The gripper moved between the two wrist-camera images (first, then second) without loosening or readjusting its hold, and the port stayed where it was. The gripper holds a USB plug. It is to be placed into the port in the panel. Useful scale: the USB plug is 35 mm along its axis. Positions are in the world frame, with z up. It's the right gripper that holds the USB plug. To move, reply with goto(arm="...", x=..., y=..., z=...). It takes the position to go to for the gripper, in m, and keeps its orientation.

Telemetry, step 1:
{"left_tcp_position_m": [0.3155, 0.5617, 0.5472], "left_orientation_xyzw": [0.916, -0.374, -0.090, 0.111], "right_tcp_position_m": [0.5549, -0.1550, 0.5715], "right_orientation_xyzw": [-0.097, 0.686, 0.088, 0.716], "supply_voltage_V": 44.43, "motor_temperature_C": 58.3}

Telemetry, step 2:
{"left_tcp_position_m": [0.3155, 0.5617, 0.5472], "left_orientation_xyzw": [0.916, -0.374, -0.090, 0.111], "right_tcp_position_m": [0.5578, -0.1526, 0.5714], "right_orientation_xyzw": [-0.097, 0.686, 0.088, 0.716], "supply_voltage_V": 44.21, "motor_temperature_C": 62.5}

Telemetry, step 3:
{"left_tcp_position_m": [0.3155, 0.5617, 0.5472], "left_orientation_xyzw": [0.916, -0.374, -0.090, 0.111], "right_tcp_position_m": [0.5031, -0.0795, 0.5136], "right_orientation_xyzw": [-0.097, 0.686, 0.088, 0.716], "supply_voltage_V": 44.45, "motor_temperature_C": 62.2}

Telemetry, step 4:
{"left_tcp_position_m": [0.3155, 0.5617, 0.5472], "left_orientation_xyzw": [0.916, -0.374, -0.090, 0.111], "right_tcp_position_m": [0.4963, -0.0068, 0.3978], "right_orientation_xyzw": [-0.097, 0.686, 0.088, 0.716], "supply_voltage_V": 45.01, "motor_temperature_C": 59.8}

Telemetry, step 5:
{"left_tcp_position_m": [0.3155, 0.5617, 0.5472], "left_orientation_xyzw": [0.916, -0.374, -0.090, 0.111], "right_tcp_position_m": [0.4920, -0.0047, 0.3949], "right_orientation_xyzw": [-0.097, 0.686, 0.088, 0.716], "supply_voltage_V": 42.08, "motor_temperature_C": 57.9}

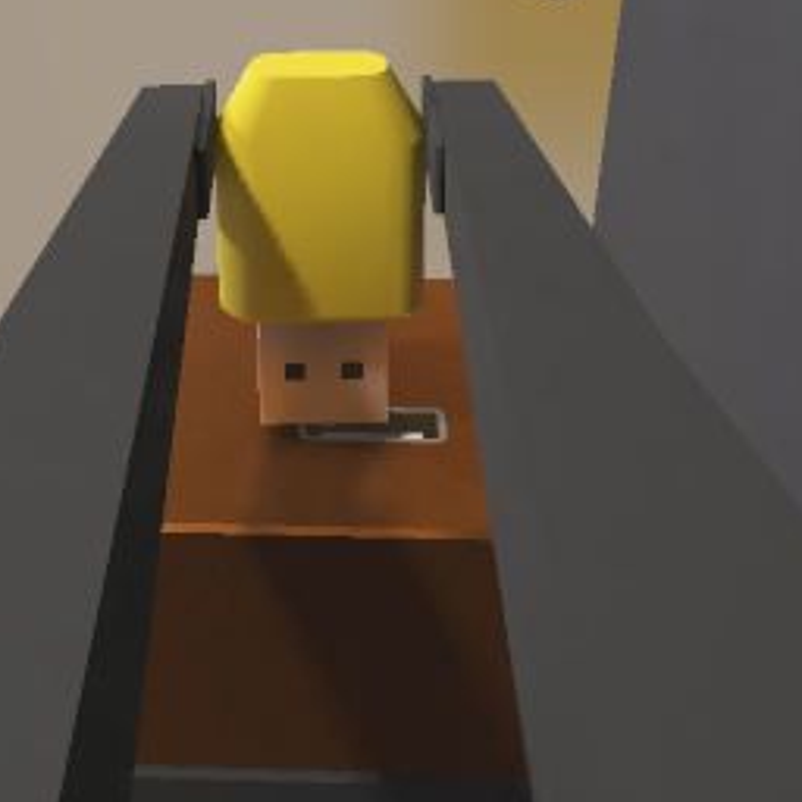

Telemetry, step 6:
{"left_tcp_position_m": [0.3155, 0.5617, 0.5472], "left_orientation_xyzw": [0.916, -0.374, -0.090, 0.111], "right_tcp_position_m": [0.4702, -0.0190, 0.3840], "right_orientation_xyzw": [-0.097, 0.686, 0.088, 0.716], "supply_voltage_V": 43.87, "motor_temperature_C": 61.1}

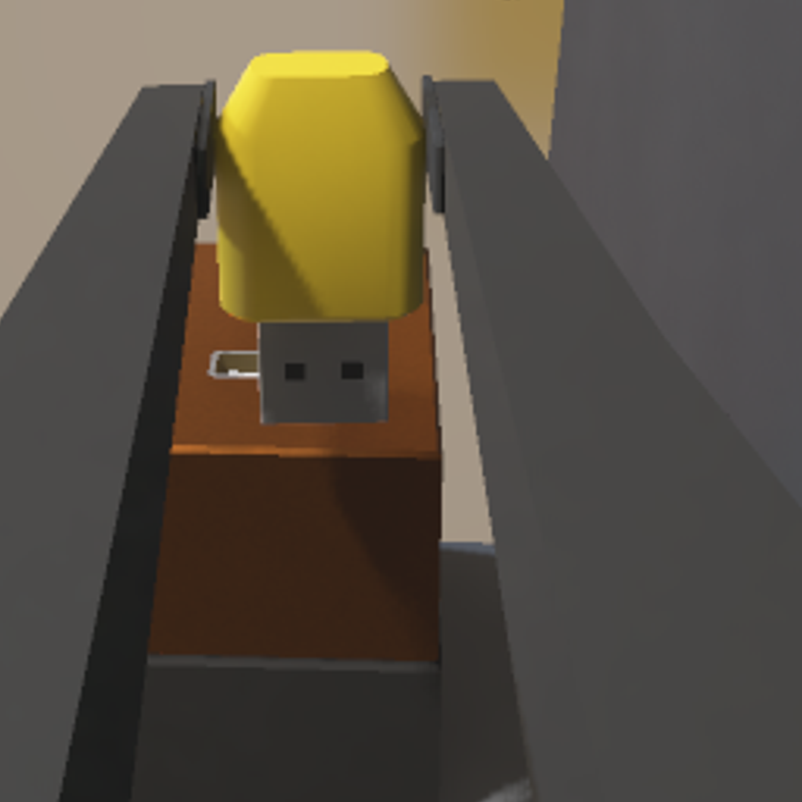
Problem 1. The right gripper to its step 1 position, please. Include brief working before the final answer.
Now at [0.4702, -0.0190, 0.3840]
Move by [0.0847, -0.1360, 0.1875]
x: 0.4702 + 0.0847 = 0.5549
y: -0.0190 - 0.1360 = -0.1550
z: 0.3840 + 0.1875 = 0.5715
Final answer: goto(arm="right", x=0.5549, y=-0.1550, z=0.5715)
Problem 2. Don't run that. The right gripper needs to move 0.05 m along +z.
goto(arm="right", x=0.4702, y=-0.0190, z=0.4340)
